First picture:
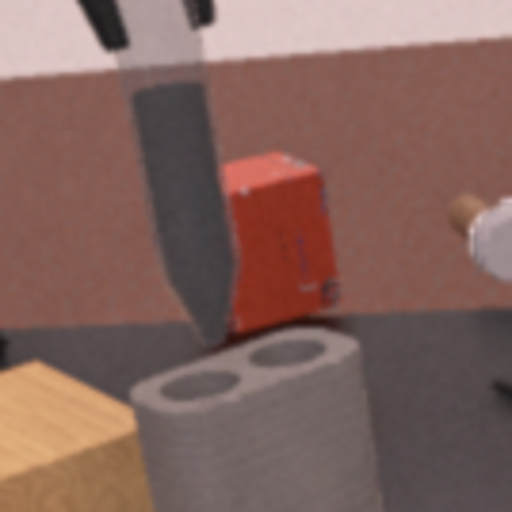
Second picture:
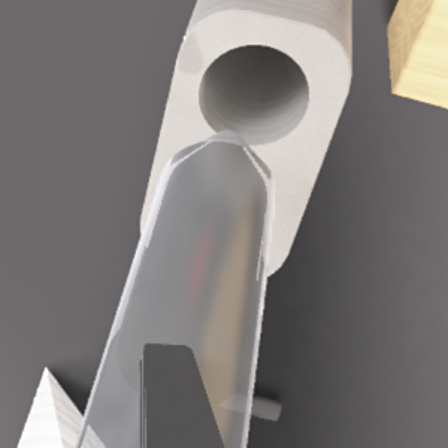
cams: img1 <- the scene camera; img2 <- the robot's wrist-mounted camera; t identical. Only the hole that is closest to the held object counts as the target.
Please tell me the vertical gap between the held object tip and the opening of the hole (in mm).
11.9

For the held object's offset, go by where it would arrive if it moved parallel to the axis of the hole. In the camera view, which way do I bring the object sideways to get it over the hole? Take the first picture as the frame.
To the left

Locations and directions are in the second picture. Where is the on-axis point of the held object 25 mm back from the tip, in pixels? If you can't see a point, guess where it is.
[213, 204]

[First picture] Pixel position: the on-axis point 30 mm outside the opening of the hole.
[180, 285]

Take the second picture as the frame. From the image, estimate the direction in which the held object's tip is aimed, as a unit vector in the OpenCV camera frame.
[0.25, -0.61, 0.75]

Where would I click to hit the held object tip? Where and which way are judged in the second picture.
[227, 142]

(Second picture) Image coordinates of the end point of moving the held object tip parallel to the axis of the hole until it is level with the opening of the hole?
[233, 116]

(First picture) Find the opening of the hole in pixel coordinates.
[199, 385]

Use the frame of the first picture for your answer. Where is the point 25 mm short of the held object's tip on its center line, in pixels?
[198, 257]

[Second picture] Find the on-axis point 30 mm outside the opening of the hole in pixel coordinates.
[239, 165]

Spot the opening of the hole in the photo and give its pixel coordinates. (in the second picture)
[252, 96]

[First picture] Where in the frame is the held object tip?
[214, 342]

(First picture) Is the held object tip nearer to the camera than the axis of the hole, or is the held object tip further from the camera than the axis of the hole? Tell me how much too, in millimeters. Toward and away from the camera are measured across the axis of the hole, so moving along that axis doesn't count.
0.2 mm further

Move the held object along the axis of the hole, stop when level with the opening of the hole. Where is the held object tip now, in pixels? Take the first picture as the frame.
[221, 381]

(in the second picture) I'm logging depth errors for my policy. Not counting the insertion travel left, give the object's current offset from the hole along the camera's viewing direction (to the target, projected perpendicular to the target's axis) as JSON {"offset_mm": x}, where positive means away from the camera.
{"offset_mm": 5.5}

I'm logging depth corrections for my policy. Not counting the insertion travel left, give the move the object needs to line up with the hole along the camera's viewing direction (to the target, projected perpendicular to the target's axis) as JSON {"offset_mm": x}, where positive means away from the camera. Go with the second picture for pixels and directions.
{"offset_mm": -5.5}
